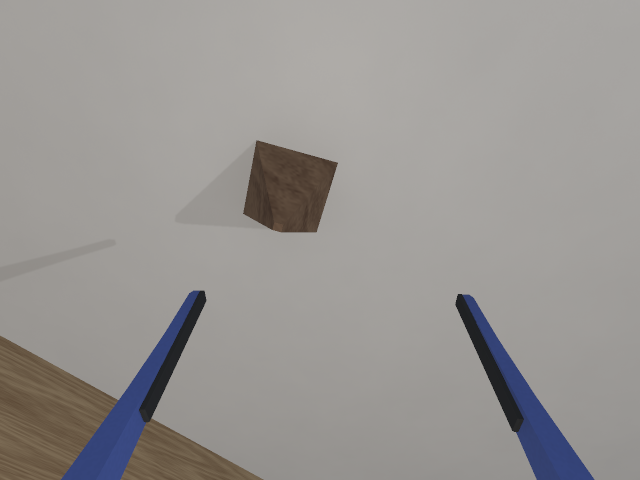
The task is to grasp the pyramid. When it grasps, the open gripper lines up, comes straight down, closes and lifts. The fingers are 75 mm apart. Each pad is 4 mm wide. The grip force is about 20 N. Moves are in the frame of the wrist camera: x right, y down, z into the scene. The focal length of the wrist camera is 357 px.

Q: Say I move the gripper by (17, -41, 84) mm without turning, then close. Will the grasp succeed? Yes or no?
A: No

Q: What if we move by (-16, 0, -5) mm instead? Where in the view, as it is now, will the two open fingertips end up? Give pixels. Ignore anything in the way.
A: (143, 297) and (405, 302)

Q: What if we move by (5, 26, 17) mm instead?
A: (234, 361) and (451, 365)

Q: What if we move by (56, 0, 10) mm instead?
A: (385, 290) and (617, 294)

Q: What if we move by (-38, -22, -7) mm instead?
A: (63, 219) and (329, 222)

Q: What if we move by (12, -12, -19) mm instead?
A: (228, 258) and (532, 262)

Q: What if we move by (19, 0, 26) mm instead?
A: (277, 284) and (480, 287)

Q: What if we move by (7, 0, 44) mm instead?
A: (255, 279) and (433, 281)

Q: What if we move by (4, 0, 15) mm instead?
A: (230, 288) and (450, 291)
